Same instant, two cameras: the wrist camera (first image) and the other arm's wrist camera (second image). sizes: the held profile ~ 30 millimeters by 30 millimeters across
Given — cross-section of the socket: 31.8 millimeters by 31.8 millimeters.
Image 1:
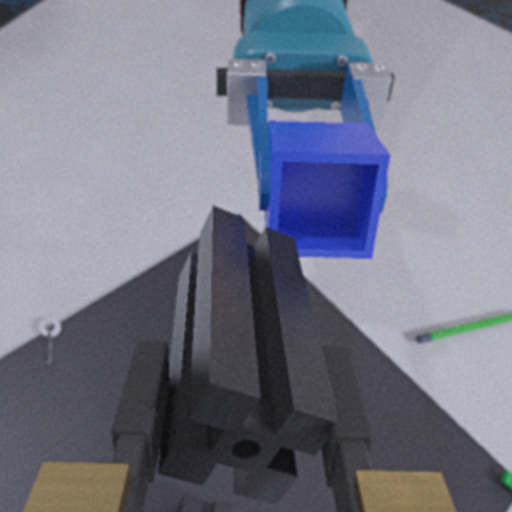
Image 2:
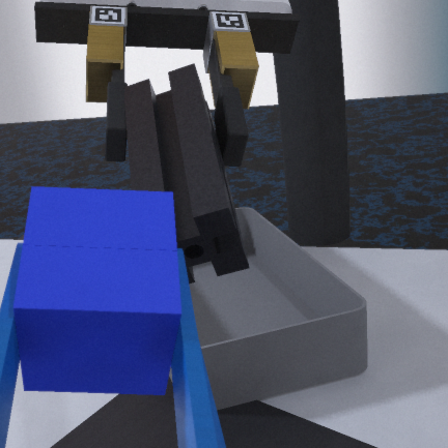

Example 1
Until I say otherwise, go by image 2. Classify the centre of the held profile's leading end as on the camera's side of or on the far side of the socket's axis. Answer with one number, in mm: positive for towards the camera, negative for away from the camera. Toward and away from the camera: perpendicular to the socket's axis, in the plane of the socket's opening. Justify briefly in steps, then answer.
Image 2: tip at (194, 251), socket at (100, 236)
Image 1: tip at (235, 257), socket at (325, 208)
Let g be the gap along the axis, d the offset away from image 2's camera, and s the offset to the right in image 2
s ≈ 28.4 mm
In image 2 it looks -3.7 mm out along the axis: 0.74 g - 0.67 d + 0.07 s = -3.7
In image 1 it looks 6.2 mm out along the axis: 0.4 g + 0.81 d - 0.43 s = 6.2
Solving: g = 8.9 mm, d = 18.3 mm
Answer: -18.3

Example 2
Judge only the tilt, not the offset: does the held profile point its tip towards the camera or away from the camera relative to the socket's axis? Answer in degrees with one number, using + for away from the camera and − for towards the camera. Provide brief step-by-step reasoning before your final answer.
Tip at (194, 251)
50 mm back along its center line: (177, 154)
If it were straight, that would be at (184, 151)
The difference has a component of 3.1 px away from the camera
At about 2.03 px/mm, that's 3.1 / 2.03 = 1.5 mm
Its tail end leans asin(1.5 / 50) = 2° that way, so its tip points towards the camera
Answer: -2

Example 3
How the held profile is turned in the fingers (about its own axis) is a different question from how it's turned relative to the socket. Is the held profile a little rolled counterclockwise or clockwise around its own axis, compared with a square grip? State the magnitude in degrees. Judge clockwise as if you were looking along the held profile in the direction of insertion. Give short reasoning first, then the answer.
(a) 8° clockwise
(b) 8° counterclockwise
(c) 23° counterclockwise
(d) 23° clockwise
Across its tip, its midline runs from (150, 263) to (239, 239)
Square in the fingers, that would run from (147, 251) to (240, 251)
So it's rolled about 23° clockwise
Answer: d

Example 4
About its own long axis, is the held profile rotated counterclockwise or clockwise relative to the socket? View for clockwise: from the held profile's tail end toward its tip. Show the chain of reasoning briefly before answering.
Across its tip, its midline runs from (150, 263) to (239, 239)
Matched to the socket, that would run from (147, 251) to (240, 251)
So it's rolled about 23° clockwise
Answer: clockwise

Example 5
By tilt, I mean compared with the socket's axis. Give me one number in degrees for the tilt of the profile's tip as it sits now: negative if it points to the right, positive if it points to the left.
-3°
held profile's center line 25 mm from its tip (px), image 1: (238, 298)
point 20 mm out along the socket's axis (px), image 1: (333, 233)
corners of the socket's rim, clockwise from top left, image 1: (282, 161), (379, 164), (364, 251), (276, 248)
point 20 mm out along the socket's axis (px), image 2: (102, 189)
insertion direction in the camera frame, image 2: [-0.01, 0.72, -0.69]
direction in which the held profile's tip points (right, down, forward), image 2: [0.04, 0.70, -0.71]
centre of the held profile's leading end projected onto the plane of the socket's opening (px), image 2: (196, 273)
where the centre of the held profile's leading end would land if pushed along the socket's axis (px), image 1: (236, 246)

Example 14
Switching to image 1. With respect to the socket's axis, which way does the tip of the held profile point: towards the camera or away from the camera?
towards
